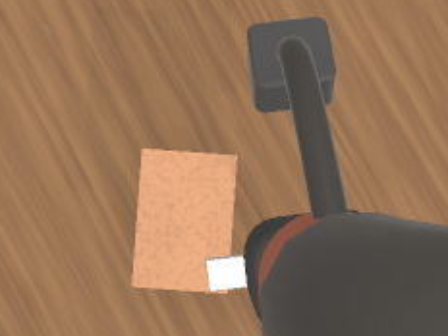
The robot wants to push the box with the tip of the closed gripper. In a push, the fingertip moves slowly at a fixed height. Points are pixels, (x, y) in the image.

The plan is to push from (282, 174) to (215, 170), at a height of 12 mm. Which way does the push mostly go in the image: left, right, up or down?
left

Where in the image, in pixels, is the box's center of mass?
(186, 224)

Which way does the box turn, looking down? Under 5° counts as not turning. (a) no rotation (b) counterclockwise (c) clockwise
b
